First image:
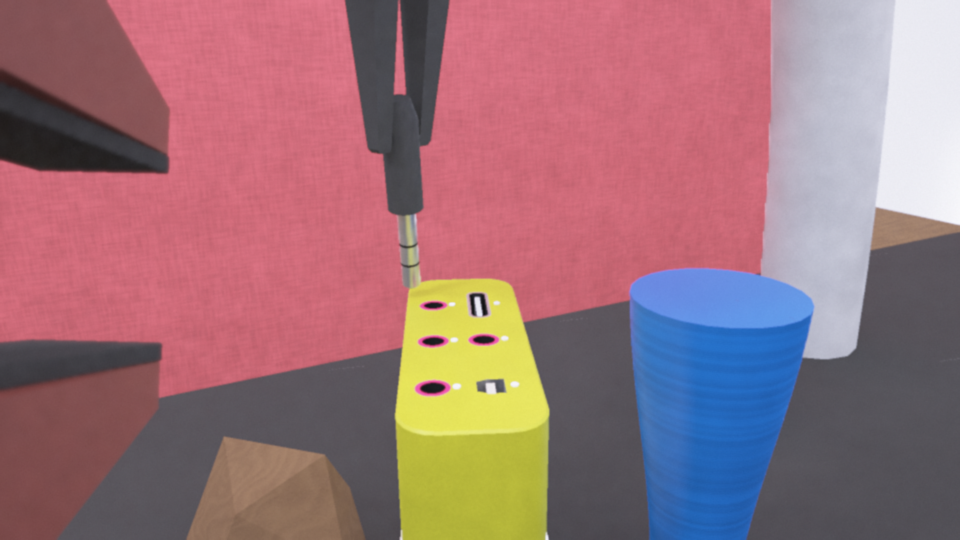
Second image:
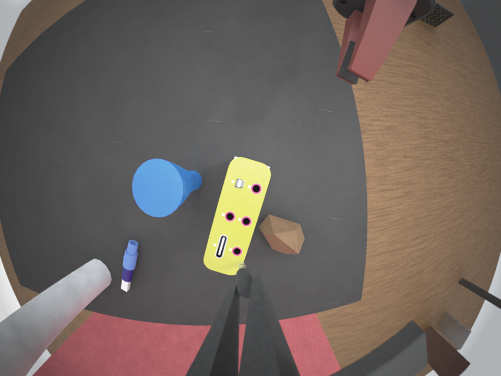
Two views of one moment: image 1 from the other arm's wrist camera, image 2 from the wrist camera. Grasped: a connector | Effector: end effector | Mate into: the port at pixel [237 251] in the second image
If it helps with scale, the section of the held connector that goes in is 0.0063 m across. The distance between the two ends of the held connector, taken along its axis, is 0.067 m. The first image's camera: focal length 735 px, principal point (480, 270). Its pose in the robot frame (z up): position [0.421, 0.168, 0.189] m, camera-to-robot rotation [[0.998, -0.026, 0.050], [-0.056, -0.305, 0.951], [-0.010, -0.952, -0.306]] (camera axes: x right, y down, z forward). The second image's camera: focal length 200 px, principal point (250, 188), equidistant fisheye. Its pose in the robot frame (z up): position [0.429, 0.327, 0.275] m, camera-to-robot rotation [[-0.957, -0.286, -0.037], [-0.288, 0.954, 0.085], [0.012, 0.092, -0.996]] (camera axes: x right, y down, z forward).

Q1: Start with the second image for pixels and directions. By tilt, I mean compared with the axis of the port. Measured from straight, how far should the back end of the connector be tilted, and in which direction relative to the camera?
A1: 12.1°, away from the camera
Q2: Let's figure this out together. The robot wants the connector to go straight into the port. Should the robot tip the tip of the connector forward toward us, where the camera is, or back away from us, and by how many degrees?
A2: Forward toward us, 12.1 degrees.
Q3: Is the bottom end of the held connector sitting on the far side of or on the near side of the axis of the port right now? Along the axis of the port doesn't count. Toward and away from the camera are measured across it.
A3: Far side
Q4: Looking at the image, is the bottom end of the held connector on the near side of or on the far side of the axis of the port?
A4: Far side
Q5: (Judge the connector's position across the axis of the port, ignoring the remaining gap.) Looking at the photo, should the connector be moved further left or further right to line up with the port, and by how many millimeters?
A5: Further left, 5 mm
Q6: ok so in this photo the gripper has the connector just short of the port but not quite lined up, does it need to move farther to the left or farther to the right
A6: farther to the left
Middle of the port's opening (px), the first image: (433, 305)
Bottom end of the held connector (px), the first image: (411, 285)
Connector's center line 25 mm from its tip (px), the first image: (406, 221)
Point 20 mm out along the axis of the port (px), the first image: (431, 248)
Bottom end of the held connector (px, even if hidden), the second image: (241, 264)
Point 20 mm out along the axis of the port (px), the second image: (235, 260)
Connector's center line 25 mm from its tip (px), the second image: (243, 272)
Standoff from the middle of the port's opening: 4 mm
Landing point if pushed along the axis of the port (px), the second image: (241, 263)
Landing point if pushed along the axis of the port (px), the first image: (412, 295)
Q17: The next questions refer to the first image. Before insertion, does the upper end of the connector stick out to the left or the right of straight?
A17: left
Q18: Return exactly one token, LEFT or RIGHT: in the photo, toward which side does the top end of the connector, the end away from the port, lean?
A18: LEFT
